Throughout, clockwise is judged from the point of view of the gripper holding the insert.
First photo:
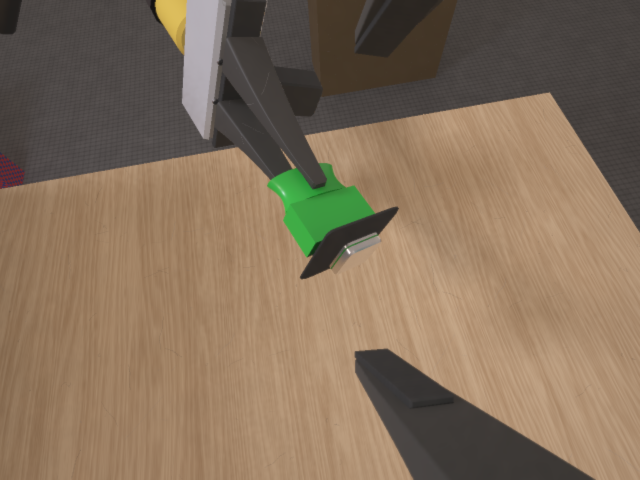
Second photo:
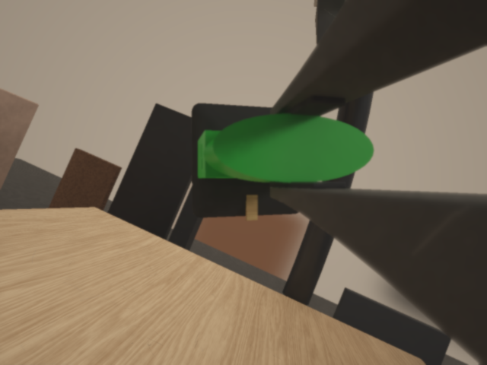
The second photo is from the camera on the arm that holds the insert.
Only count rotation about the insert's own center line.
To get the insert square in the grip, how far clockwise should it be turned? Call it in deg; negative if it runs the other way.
+0.4
